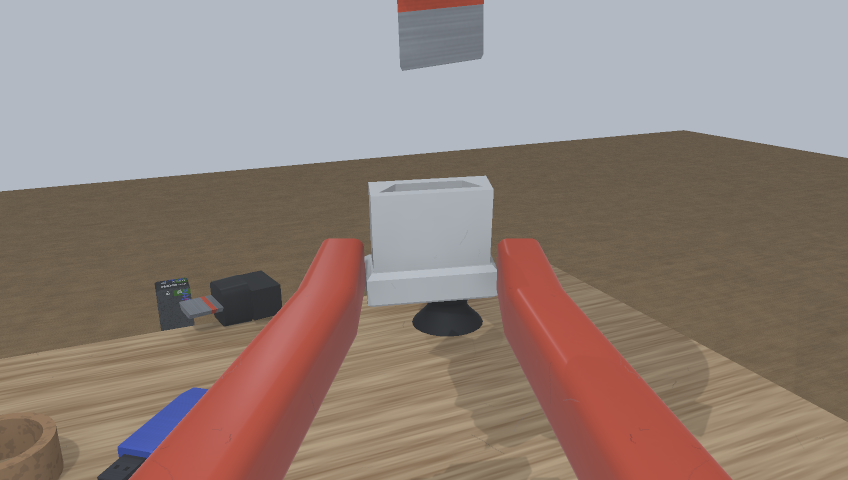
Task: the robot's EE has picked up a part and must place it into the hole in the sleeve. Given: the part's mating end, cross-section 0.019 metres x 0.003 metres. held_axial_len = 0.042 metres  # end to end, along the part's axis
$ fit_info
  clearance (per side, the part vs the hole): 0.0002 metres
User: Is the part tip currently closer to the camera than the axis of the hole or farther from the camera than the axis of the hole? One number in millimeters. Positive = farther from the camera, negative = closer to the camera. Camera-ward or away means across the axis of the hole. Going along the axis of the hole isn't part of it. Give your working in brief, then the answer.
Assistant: Tip at (438, 63), hole at (430, 185)
Gap along the axis ≈ 21.3 mm
Pushed straight in, it lands at (437, 170)
Its miss has a component of 15.5 px farther from the camera
Scale that way ≈ 2.03 px/mm
Offset = 15.5 / 2.03 = 7.6 mm
Final answer: 7.6

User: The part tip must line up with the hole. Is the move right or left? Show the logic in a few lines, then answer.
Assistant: Tip at (438, 63), hole at (430, 185)
Gap along the axis ≈ 21.3 mm
Pushed straight in, it lands at (437, 170)
Its miss has a component of 7.3 px right
Scale that way ≈ 5.12 px/mm
Offset = 7.3 / 5.12 = 1.4 mm
Final answer: left

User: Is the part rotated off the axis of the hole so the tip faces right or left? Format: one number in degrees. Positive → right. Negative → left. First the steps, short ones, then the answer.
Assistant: Tip at (438, 63)
10 mm back along its center line: (437, 6)
If it were straight, that would be at (439, 7)
The difference has a component of 1.6 px left
At about 5.59 px/mm, that's 1.6 / 5.59 = 0.3 mm
Its tail end leans asin(0.3 / 10) = 2° that way, so its tip points right
Final answer: 2

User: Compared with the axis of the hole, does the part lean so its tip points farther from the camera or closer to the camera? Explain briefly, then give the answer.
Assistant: If it were straight, the part would be seen about 76° from end-on
It's seen about 80° from end-on
Its tail end leans 80 - 76 = 4° farther from the camera, so its tip points closer to the camera
Final answer: closer

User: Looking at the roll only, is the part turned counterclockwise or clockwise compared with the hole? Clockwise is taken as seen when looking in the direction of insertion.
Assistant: counterclockwise
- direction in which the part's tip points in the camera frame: [0.02, 0.91, 0.41]
